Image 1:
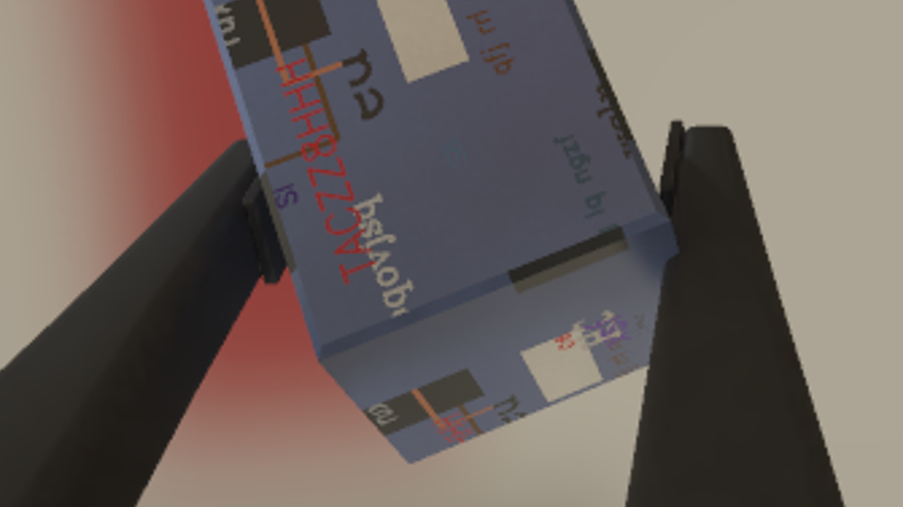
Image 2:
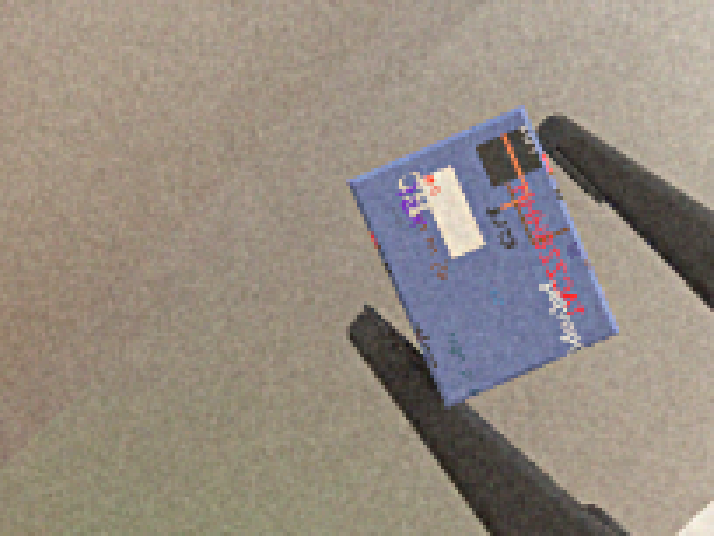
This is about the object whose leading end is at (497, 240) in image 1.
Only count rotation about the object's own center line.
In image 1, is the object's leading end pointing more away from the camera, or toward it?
Away
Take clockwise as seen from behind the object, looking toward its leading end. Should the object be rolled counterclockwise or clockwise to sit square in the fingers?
Clockwise
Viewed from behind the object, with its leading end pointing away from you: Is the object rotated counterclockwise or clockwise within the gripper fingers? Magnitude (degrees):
Counterclockwise, 23°
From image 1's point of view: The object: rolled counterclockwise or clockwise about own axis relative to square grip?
Counterclockwise
